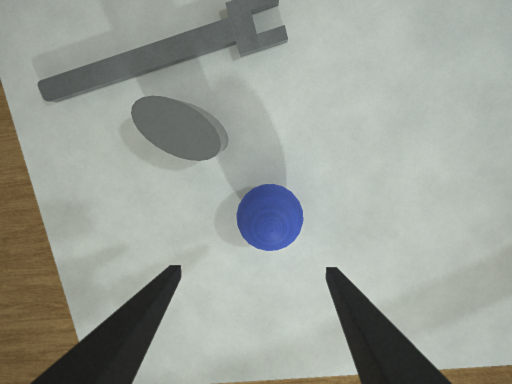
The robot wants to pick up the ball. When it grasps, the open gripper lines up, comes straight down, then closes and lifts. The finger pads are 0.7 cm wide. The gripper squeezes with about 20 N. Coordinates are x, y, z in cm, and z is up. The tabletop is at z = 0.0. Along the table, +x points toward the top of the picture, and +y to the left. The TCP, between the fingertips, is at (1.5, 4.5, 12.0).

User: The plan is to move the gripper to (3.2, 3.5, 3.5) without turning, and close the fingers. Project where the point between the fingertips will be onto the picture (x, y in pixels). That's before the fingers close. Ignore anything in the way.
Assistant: (270, 191)

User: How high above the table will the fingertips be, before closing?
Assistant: 3.5 cm

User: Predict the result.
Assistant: It slips out as the fingers close.

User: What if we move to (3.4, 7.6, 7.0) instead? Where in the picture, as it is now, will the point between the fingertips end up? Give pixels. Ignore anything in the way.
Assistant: (205, 201)

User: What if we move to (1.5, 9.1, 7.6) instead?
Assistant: (179, 233)
